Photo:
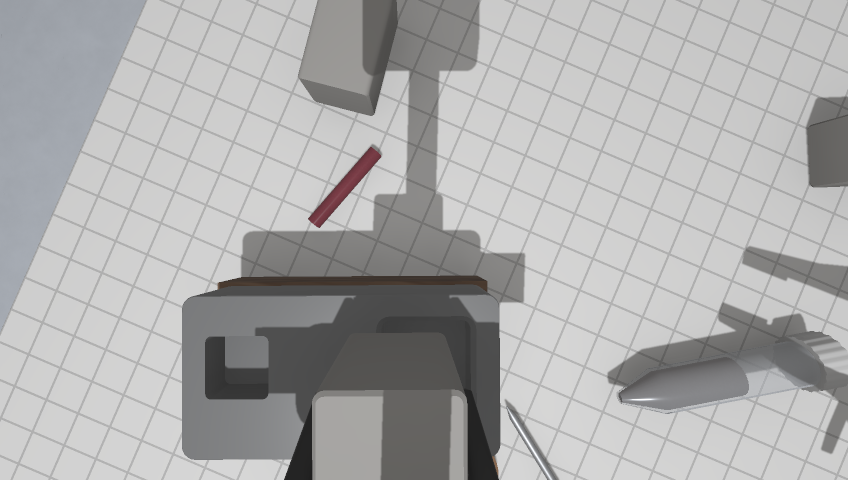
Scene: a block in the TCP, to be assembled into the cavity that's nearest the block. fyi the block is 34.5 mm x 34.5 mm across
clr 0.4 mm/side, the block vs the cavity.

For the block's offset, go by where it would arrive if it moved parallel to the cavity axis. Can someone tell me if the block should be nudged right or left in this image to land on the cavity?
It should be nudged right.
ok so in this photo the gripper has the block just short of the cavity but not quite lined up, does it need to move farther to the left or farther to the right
farther to the right
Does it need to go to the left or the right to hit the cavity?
right
